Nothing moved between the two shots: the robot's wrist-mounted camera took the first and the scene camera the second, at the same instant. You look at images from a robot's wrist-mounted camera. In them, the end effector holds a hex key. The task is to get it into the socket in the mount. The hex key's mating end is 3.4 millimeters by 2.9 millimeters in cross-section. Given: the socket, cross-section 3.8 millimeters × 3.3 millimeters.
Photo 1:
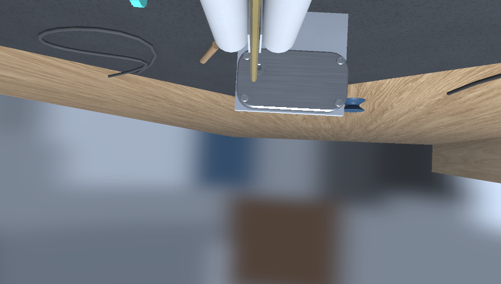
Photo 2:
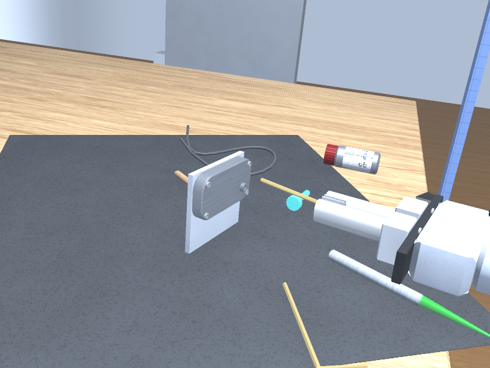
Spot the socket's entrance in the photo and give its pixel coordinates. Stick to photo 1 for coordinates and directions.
(258, 67)
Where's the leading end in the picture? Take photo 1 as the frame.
(253, 79)
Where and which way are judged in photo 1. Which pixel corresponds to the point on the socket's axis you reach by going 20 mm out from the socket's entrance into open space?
(259, 56)
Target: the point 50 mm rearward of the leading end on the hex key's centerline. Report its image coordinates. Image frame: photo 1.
(254, 37)
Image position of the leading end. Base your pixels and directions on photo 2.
(261, 179)
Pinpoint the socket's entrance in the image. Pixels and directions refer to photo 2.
(245, 187)
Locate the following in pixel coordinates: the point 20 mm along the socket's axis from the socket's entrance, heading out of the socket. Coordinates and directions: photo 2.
(266, 195)
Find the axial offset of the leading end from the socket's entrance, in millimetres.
12.3 mm
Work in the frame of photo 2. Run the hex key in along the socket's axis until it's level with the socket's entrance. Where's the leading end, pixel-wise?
(248, 175)
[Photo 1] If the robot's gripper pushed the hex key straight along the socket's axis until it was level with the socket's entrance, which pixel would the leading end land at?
(253, 84)
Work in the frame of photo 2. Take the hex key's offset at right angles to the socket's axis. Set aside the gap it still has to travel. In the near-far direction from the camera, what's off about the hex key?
It's too near the camera.
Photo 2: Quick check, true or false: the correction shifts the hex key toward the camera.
False
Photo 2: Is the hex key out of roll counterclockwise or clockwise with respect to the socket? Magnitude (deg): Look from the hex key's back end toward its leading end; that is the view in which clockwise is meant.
Can't tell exactly from this view: somewhere between 5 deg clockwise and 36 deg counterclockwise. A closer look or another angle would help.
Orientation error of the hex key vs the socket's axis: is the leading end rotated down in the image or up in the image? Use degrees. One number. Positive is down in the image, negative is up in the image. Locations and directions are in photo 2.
-4
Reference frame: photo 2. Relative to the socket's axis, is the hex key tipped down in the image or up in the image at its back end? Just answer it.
down
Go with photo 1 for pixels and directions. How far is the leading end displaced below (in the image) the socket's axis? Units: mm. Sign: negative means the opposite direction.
10.1
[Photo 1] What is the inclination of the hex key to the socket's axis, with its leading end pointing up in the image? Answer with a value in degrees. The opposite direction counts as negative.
-4
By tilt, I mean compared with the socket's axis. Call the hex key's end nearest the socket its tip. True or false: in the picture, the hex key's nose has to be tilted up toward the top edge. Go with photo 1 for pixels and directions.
True
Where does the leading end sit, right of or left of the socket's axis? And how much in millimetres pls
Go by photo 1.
left, 2.8 mm
